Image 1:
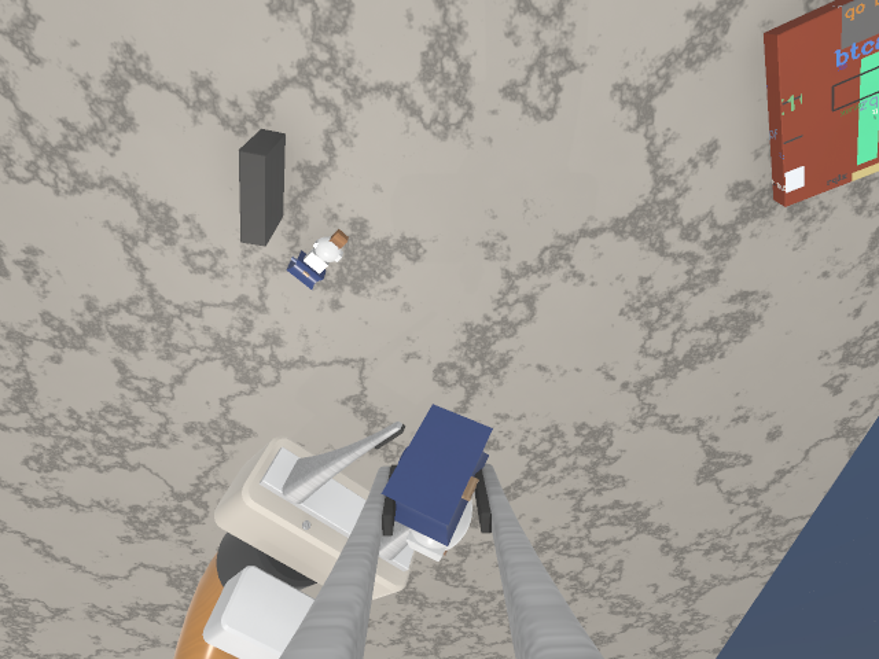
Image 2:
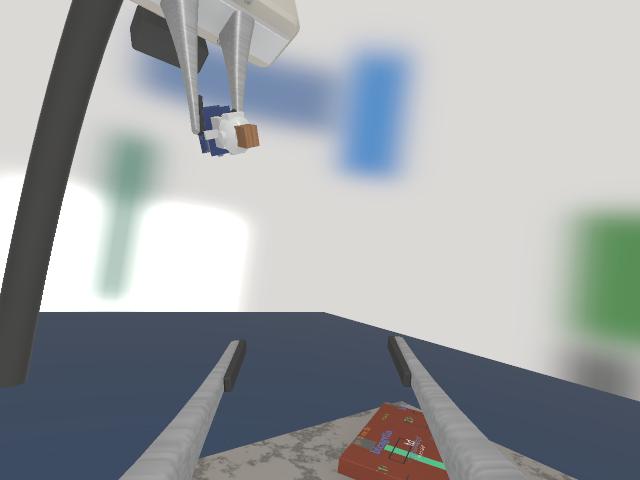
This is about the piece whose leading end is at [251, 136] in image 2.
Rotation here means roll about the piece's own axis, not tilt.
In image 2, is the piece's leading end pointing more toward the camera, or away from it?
toward
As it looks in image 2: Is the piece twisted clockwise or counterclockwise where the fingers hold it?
counterclockwise
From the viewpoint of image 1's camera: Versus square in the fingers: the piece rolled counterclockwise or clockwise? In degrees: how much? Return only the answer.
clockwise, 27 deg
